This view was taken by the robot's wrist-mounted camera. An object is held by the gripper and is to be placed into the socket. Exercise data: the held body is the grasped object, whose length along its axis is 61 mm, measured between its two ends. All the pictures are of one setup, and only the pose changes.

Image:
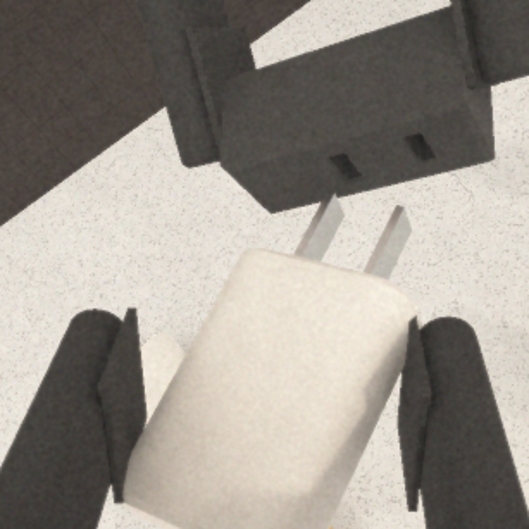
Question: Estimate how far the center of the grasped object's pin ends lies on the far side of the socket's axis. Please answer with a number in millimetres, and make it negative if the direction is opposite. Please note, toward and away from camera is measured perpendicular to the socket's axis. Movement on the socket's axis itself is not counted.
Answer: 6.8
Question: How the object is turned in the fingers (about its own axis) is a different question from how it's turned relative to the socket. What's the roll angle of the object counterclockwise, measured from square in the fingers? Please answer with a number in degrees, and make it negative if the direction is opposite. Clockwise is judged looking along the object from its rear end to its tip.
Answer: 20.0
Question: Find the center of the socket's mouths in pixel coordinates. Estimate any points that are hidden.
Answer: [382, 159]
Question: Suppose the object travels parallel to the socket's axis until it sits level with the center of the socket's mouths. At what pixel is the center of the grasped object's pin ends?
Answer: [370, 182]

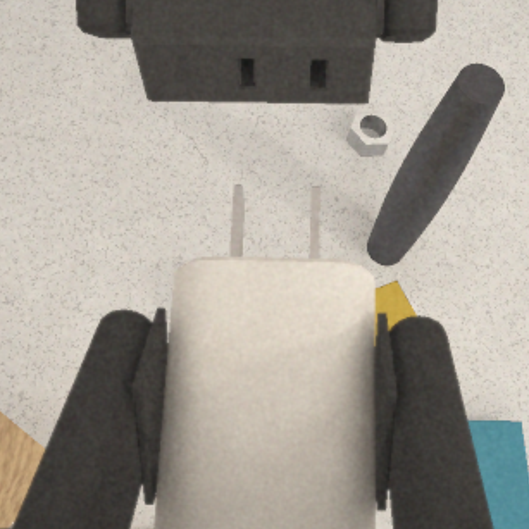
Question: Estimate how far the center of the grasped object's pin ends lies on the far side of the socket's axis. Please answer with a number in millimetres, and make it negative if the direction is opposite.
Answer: 0.0
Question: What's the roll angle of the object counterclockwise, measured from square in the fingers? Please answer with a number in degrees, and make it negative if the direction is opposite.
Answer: 0.0
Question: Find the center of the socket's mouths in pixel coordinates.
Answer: [282, 75]
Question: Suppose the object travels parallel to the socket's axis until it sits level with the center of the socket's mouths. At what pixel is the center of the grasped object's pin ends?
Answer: [282, 75]

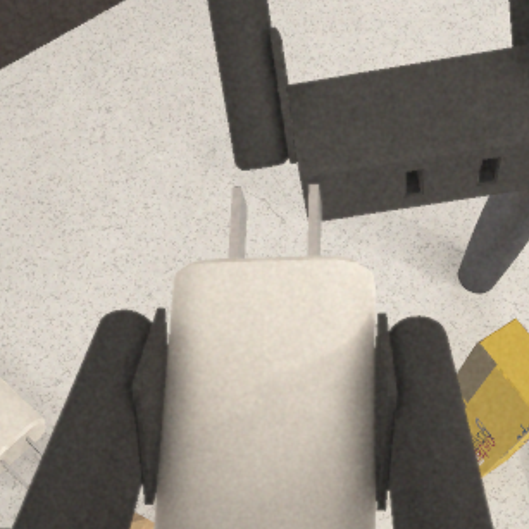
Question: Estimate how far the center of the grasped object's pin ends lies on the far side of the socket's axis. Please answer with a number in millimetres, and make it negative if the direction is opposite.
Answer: -6.9
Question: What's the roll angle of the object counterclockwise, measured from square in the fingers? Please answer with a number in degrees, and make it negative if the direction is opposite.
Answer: 6.2
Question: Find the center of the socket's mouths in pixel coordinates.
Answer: [451, 178]
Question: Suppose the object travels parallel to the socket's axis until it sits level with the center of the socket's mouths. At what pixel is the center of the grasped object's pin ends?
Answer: [276, 188]

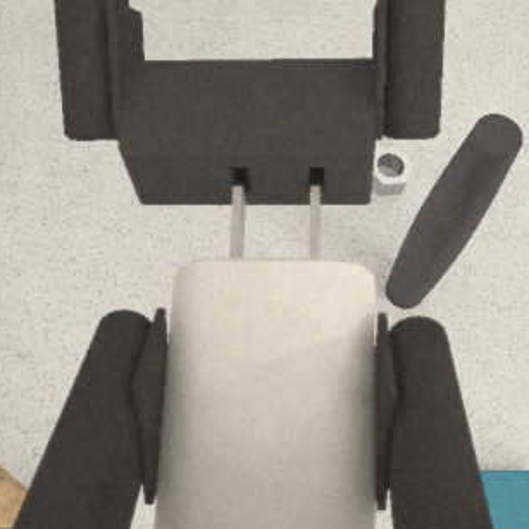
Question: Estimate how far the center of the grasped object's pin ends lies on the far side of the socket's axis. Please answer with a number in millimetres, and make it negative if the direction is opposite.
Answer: 0.0
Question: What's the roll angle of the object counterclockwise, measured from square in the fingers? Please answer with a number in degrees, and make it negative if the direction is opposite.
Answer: 2.0
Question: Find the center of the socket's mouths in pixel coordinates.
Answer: [278, 180]
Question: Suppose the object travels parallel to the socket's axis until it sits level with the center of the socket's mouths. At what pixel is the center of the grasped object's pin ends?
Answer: [278, 180]

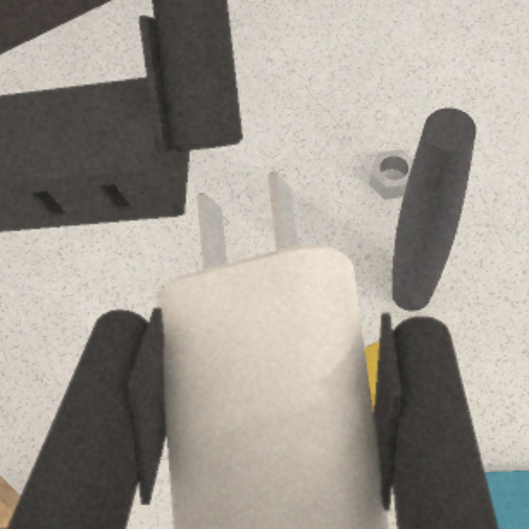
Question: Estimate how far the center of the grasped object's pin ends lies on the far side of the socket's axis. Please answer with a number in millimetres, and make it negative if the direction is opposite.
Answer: -14.4
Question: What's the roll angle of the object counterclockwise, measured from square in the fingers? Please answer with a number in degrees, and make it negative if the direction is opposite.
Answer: 20.8
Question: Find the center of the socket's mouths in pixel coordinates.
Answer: [82, 201]
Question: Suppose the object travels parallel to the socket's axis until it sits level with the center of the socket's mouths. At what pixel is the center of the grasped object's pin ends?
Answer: [244, 176]

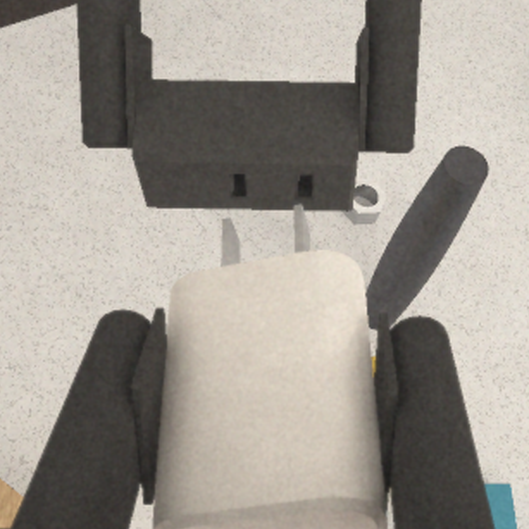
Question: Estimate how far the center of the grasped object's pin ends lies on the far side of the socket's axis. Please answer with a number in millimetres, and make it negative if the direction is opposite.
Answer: -7.8
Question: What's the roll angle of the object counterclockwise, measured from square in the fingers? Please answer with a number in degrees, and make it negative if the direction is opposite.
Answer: 12.9
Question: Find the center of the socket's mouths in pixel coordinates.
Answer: [271, 187]
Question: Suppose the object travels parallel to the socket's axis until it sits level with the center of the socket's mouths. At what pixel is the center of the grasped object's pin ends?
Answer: [269, 162]

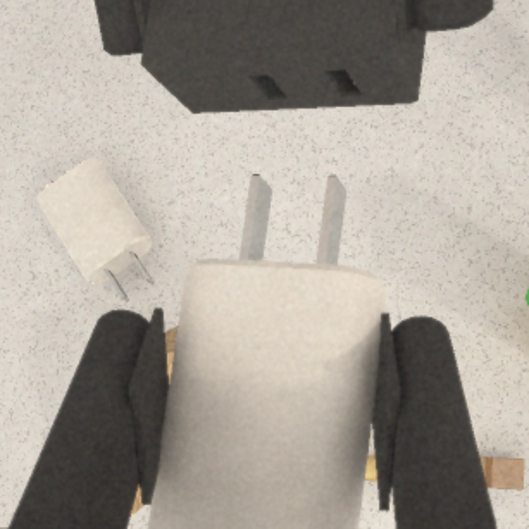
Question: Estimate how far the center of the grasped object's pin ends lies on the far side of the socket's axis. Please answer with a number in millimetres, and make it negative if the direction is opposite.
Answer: 4.0
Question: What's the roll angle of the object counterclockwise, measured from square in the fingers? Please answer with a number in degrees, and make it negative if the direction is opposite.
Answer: 17.0
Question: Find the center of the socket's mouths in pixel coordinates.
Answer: [305, 85]
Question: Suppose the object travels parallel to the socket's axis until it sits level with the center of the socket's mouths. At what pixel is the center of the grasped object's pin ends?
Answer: [310, 97]
